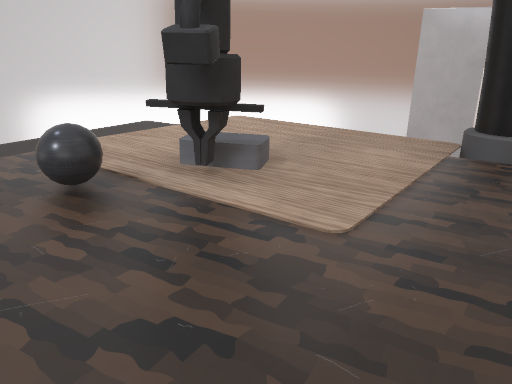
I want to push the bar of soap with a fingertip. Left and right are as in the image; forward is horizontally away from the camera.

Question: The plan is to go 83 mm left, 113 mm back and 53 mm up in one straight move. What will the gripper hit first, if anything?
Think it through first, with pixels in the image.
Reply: Path of the gripper's tip: (204, 162) to (52, 121)
Height above the table: 8 mm to 61 mm
Nothing is in the way.
Answer: Nothing
